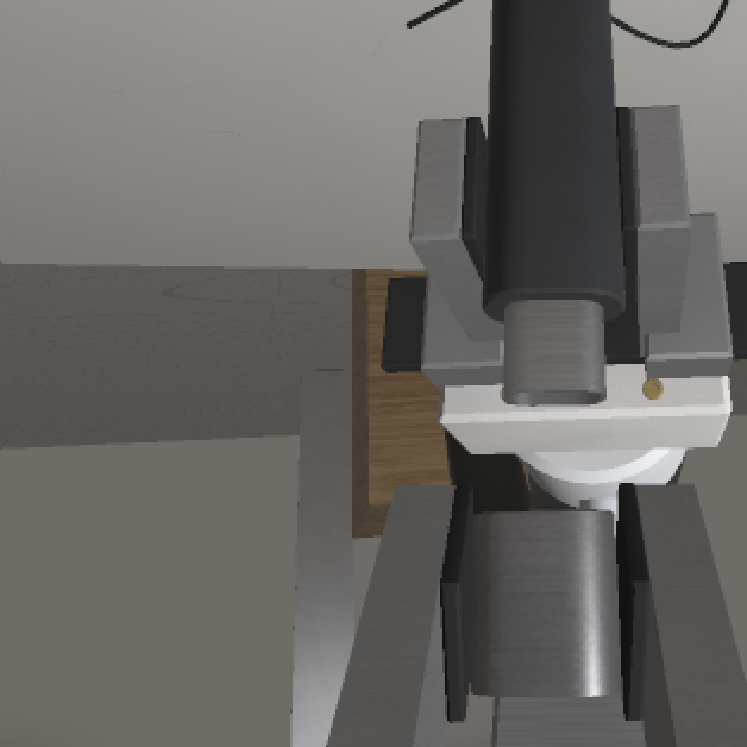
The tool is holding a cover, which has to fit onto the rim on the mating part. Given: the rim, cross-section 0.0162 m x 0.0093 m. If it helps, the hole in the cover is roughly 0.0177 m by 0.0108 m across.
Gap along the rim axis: 16.6 mm
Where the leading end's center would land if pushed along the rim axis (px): (543, 403)
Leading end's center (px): (543, 513)
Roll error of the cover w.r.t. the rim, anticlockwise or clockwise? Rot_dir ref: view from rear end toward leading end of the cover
Anticlockwise
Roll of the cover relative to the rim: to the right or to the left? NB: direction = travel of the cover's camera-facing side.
Left
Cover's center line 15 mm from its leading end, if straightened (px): (544, 624)
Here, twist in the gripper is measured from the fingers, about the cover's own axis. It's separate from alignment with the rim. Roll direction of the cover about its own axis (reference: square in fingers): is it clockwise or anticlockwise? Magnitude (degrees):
12° anticlockwise
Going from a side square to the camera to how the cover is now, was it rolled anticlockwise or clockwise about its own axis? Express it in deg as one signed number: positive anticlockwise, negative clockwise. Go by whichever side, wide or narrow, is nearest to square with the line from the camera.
12
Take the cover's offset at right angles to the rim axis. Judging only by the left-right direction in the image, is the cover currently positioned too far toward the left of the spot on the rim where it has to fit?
Yes
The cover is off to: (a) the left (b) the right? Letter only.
a
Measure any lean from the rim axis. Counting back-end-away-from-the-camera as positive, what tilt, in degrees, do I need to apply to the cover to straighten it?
-4 degrees
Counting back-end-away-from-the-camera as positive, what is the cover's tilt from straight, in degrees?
4 degrees
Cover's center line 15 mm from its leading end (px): (545, 624)
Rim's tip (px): (554, 398)
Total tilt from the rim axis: 4°
